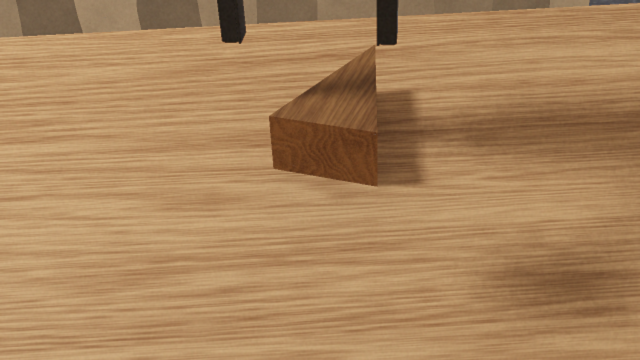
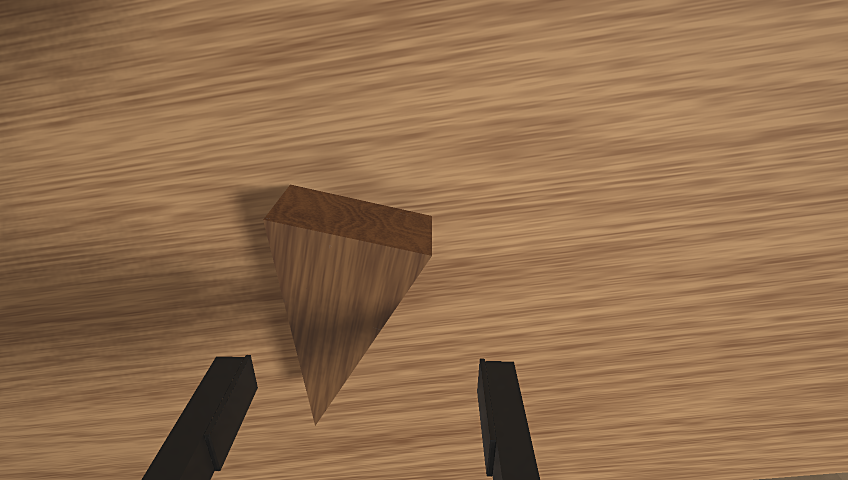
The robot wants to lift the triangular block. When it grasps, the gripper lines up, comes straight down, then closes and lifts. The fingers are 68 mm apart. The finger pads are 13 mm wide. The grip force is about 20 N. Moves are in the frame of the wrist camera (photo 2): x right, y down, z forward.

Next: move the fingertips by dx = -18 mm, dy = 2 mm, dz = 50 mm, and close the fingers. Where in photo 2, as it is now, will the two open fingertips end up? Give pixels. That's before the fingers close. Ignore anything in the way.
[255, 340] and [419, 343]

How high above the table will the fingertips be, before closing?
21 mm

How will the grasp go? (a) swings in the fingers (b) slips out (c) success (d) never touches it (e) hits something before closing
c

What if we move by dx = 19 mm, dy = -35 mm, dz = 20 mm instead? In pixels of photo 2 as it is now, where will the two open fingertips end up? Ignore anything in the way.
[329, 255] and [524, 257]

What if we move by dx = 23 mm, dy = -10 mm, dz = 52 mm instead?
[354, 312] and [517, 314]
